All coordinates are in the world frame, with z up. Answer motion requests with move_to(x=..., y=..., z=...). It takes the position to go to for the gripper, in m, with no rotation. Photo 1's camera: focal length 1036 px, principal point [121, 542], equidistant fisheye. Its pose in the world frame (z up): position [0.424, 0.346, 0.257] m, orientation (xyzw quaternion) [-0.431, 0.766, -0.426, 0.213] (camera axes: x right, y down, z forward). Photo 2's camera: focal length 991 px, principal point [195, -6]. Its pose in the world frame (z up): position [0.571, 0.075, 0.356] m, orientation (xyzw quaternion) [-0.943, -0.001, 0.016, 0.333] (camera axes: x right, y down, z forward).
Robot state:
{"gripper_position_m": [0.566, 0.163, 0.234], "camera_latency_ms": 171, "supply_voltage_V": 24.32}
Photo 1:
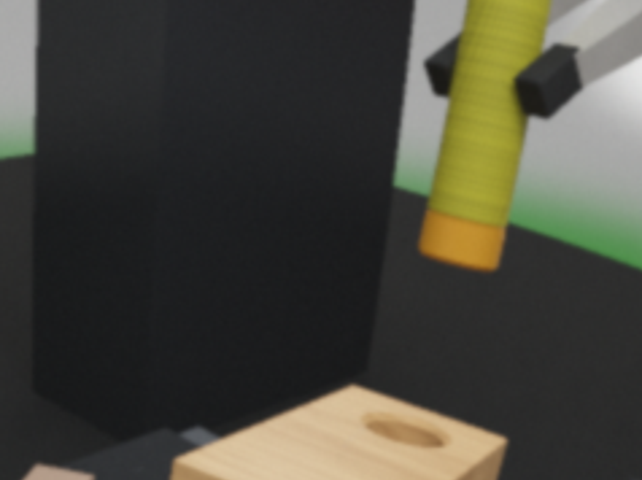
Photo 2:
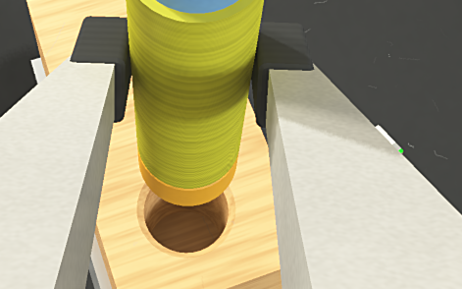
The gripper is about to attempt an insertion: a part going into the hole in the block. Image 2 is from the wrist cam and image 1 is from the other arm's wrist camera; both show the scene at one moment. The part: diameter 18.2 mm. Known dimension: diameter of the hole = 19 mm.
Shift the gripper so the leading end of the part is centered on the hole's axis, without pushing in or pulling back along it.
move_to(x=0.566, y=0.168, z=0.235)

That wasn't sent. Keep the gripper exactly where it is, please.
move_to(x=0.566, y=0.163, z=0.234)

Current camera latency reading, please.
171 ms
